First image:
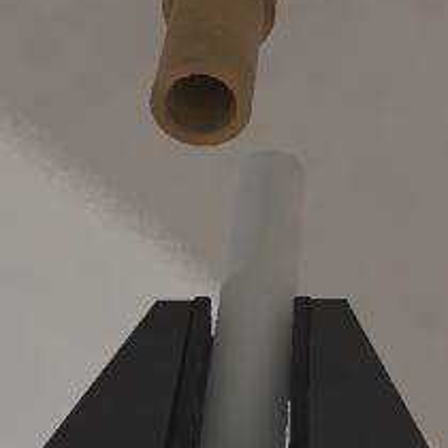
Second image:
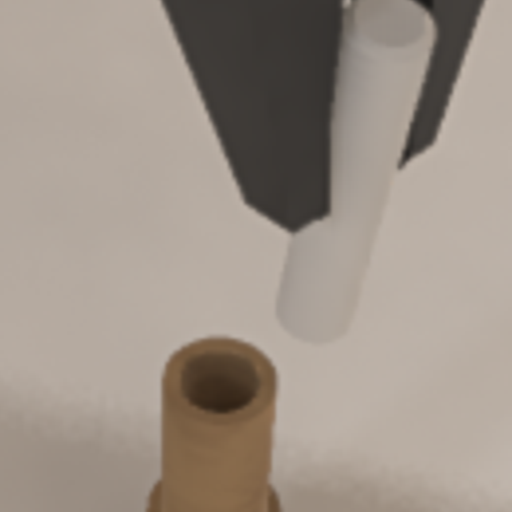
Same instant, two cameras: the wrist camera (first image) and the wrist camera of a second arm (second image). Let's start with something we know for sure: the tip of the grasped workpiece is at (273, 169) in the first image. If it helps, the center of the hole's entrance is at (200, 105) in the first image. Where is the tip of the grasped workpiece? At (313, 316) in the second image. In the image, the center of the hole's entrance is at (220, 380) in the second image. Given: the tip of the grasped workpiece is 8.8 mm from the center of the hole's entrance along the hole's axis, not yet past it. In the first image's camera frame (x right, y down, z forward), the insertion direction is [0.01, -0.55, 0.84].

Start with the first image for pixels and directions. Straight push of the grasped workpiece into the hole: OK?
No. Tilt the grasped workpiece's rear end 9° toward the camera, pivoting on its tip. Move the grasped workpiece 12.2 mm left and 3.6 mm toward the camera. Then guide it straight in.
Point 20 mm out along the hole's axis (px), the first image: (185, 186)
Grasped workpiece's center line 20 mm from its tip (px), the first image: (261, 273)
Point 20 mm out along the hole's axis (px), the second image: (224, 278)
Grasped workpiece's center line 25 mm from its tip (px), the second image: (343, 200)
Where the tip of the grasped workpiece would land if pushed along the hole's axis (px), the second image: (308, 359)
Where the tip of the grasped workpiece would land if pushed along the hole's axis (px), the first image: (276, 135)

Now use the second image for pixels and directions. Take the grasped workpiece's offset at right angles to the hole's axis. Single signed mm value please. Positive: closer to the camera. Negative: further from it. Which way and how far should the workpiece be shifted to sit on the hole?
4.8

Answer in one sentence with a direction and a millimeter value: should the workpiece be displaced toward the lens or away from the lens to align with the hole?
It should be displaced 4.8 mm toward the lens.
